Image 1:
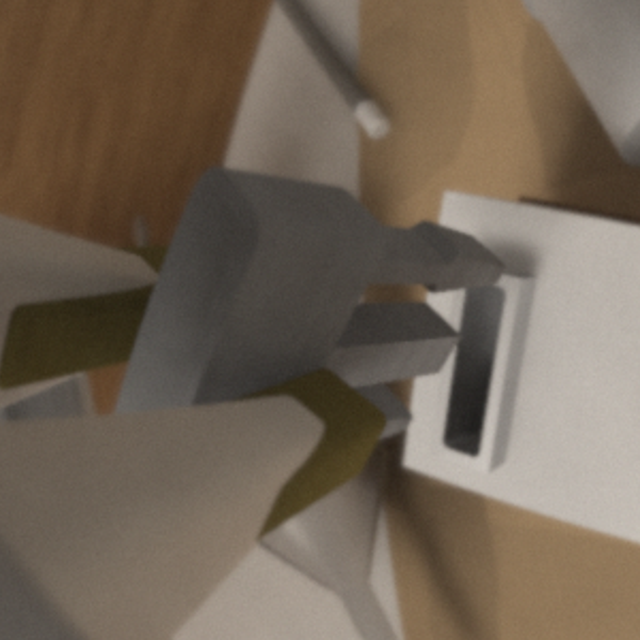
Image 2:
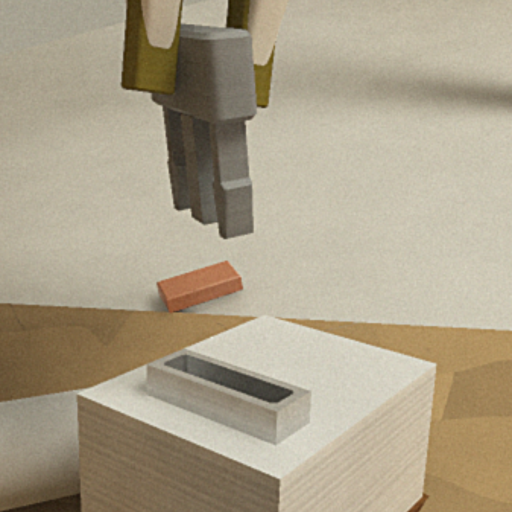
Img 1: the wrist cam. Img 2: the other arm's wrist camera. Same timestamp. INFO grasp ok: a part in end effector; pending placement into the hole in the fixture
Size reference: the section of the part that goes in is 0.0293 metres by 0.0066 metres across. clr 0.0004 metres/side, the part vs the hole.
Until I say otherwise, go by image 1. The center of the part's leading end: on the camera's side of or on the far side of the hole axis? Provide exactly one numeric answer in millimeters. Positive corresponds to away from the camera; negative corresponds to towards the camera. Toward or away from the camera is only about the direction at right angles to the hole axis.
-12.6

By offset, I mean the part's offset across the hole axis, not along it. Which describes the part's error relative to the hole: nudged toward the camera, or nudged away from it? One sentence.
It's nudged toward the camera.

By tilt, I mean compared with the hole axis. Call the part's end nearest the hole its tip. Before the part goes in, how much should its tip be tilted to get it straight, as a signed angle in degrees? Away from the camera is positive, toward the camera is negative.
+6°

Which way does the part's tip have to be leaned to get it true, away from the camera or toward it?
Away

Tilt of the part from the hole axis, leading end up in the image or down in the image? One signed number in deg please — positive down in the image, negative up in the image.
5

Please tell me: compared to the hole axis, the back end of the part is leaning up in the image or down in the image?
up

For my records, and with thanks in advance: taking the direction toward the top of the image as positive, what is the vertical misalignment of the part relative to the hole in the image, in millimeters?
+6.1 mm

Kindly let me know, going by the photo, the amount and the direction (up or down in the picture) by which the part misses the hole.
Up, 6.1 mm

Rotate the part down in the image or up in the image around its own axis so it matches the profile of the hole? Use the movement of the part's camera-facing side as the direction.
up

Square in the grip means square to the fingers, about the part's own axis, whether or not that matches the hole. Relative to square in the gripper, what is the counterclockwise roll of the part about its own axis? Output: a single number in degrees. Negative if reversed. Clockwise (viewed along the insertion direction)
-2
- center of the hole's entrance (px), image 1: [472, 370]
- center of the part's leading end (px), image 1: [434, 337]
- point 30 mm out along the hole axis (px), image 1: [371, 406]
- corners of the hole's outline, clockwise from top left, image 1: [467, 279], [507, 288], [479, 459], [441, 446]
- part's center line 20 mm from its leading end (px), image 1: [316, 348]
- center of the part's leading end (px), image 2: [211, 219]
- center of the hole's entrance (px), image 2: [226, 377]
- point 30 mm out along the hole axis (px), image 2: [229, 236]
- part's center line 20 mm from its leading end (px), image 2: [202, 125]
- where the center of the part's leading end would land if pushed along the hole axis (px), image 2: [209, 351]
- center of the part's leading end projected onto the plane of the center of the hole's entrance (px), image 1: [527, 315]

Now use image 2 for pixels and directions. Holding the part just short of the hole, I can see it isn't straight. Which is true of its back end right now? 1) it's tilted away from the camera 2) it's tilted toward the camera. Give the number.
2

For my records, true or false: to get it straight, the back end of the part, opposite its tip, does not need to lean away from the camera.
False
